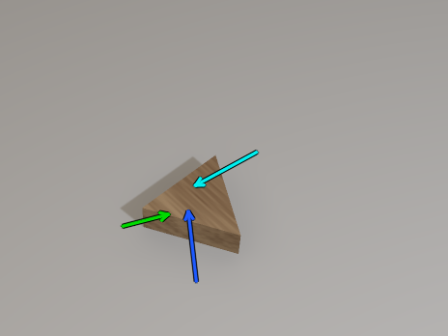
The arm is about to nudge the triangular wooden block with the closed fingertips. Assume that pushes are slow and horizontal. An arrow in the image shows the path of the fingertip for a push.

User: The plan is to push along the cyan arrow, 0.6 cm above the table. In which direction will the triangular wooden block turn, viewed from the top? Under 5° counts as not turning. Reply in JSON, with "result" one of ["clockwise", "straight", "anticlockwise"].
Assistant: {"result": "anticlockwise"}
